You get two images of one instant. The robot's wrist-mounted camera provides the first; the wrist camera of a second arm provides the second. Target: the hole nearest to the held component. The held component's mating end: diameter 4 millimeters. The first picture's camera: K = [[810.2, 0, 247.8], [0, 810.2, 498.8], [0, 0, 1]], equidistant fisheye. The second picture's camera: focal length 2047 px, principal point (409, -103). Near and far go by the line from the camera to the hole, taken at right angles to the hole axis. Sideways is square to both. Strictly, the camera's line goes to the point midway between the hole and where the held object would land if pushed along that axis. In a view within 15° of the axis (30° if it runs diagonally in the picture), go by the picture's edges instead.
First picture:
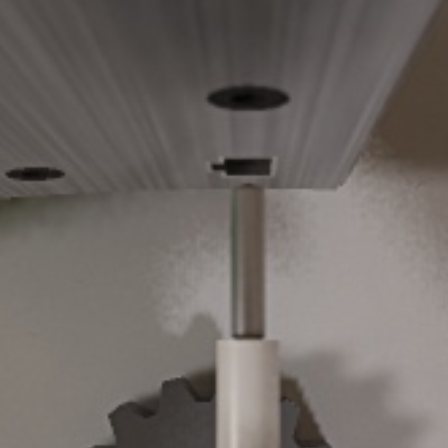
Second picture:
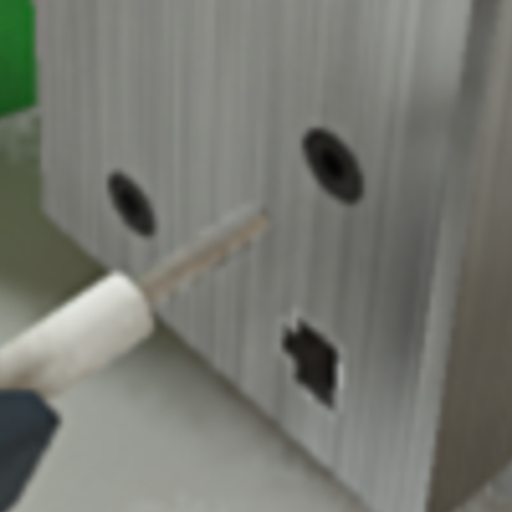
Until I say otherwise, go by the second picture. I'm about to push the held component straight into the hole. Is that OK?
Yes. It's lined up and straight, so guide it straight in.
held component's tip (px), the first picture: (248, 186)
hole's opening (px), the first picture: (248, 98)
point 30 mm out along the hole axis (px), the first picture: (248, 350)
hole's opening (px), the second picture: (333, 165)
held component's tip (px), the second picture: (260, 215)
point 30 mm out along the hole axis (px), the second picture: (122, 310)
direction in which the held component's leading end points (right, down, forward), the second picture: [0.69, -0.41, 0.59]
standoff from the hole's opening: 11 mm
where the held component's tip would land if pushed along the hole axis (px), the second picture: (333, 165)
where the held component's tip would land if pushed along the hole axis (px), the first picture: (248, 98)
